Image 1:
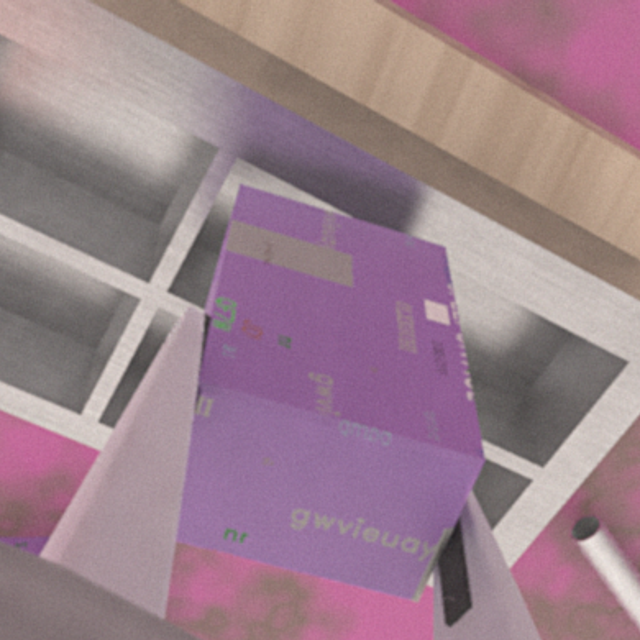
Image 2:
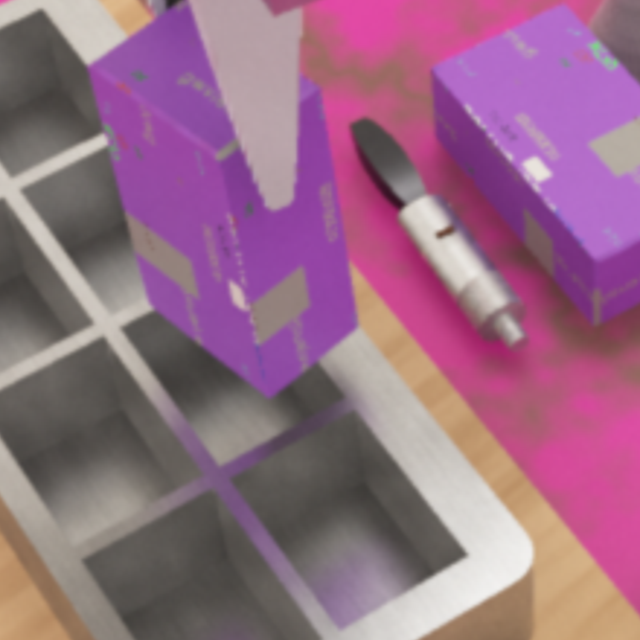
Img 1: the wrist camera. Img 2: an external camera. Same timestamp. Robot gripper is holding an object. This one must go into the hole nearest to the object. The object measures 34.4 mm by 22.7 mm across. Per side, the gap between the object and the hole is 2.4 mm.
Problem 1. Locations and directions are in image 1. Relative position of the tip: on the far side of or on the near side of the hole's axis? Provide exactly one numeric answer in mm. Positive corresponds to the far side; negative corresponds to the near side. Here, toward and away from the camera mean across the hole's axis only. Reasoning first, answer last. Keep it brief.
Image 1: tip at x=323, y=276, hole at x=302, y=277
Image 2: tip at x=253, y=318, hole at x=231, y=361
Let g be the gap along the axis, d the offset away from image 1's camera, and s the offset to the right in image 1
s ≈ 3.6 mm
In image 1 it looks 0.0 mm out along the axis: 0.44 g + 0.9 d - 0.02 s = 0.0
In image 2 it looks 7.3 mm out along the axis: 0.6 g - 0.65 d - 0.46 s = 7.3
Solving: g = 9.8 mm, d = -4.7 mm
Answer: -4.7
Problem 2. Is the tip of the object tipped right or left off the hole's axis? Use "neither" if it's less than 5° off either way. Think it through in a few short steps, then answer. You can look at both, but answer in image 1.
Tip at x=323, y=276
50 mm back along its center line: x=317, y=436
If it were straight, that would be at x=339, y=447
The difference has a component of 21.3 px left
At about 7.73 px/mm, that's 21.3 / 7.73 = 2.8 mm
Its rear end leans asin(2.8 / 50) = 3° that way, so its tip points right
Answer: neither
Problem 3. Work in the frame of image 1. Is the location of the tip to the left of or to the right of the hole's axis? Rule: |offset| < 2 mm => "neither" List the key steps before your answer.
Tip at x=323, y=276, hole at x=302, y=277
Gap along the axis ≈ 9.8 mm
Pushed straight in, it lands at x=320, y=250
Its miss has a component of 20.5 px right
Scale that way ≈ 5.76 px/mm
Offset = 20.5 / 5.76 = 3.6 mm
Answer: Right
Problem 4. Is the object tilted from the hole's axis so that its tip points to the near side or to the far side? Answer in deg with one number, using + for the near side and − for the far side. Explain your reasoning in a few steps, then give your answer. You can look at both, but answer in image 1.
If it were straight, the object would be seen about 26° from end-on
It's seen about 24° from end-on
Its rear end leans 26 - 24 = 2° to the near side, so its tip points to the far side
Answer: -2
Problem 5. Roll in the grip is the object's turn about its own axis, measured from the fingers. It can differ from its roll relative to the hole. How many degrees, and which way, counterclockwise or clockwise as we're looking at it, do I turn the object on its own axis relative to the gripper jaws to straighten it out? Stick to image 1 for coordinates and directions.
19 degrees clockwise
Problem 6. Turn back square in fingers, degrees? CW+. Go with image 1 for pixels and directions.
+19°
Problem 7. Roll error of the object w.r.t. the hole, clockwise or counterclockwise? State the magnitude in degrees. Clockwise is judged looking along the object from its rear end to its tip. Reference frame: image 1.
Counterclockwise, 12°
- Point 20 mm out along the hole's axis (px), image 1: x=305, y=332
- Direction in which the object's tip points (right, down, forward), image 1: [0.01, -0.56, 0.83]
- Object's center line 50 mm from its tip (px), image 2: x=215, y=133
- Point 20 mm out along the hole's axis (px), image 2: x=219, y=298
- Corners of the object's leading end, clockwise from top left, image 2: x=155, y=306, x=237, y=244, x=353, y=330, x=270, y=396
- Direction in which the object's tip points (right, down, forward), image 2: [0.06, 0.65, 0.76]
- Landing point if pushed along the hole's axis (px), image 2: x=258, y=349
